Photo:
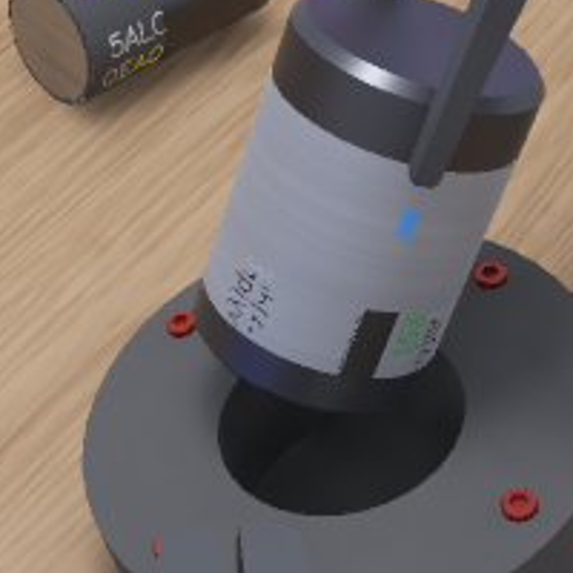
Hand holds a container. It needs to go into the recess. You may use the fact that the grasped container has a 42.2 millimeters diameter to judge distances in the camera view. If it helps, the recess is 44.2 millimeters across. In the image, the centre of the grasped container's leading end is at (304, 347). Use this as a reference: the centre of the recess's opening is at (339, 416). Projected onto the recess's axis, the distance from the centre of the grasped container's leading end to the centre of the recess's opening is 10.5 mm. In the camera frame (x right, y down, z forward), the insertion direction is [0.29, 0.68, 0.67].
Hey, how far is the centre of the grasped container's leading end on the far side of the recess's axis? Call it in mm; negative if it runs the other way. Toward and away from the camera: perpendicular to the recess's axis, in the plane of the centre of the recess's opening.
8.4
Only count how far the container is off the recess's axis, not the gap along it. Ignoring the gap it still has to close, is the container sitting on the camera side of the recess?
No
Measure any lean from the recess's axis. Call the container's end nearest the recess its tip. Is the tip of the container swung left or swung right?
It's swung left.
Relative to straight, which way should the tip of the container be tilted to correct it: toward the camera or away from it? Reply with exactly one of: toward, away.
away
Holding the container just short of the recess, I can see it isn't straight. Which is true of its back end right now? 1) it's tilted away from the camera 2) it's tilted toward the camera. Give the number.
1
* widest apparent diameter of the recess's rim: 252 px
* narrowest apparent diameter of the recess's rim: 185 px
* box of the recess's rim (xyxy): [218, 324, 465, 516]
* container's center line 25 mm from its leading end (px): (349, 228)
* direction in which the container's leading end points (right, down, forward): [-0.24, 0.81, 0.53]
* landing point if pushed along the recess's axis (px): (316, 386)
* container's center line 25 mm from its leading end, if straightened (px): (273, 246)
